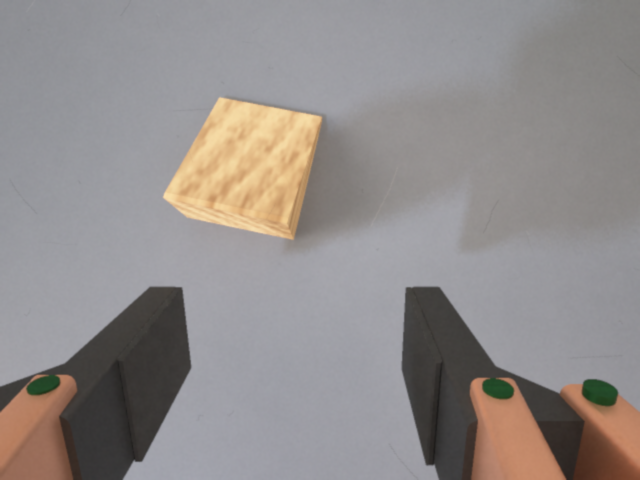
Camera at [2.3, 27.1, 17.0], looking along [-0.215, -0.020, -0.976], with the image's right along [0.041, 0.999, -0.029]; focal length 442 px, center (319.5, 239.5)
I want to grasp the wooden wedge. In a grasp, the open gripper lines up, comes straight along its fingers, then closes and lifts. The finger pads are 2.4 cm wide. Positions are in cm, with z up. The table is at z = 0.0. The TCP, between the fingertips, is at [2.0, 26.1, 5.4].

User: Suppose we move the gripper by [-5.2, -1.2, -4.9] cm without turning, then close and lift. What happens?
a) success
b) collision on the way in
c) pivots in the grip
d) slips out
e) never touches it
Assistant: b

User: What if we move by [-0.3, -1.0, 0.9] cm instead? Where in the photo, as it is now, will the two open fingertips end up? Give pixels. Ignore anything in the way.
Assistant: [136, 316] and [366, 316]

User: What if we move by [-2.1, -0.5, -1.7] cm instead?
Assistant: [190, 261] and [371, 261]

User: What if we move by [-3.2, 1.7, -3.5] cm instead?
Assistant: [270, 235] and [430, 235]

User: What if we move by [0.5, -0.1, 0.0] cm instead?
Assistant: [183, 346] and [400, 347]
